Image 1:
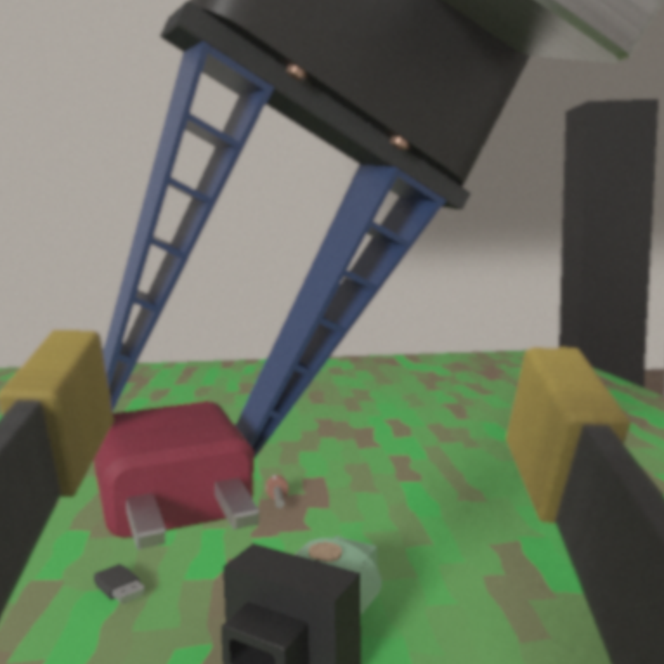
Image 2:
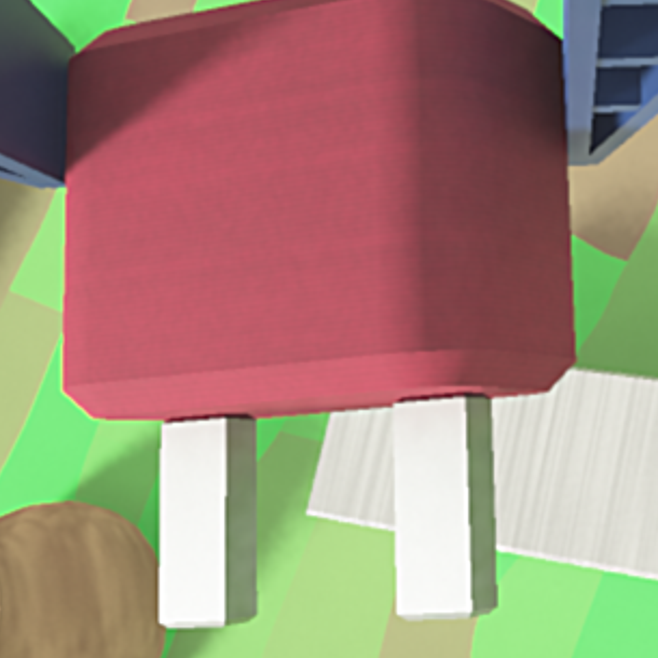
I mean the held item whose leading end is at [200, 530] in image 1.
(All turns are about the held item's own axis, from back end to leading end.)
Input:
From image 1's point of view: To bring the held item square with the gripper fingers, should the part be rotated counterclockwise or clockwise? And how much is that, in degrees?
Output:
Clockwise, 27°
